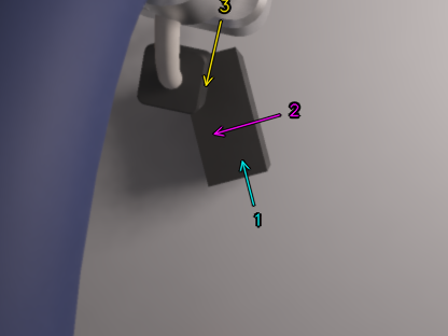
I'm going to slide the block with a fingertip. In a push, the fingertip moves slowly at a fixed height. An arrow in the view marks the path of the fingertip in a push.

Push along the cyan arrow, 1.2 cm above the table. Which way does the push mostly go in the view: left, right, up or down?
up

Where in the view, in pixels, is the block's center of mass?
(227, 116)

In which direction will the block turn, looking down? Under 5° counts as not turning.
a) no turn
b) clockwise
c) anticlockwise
a
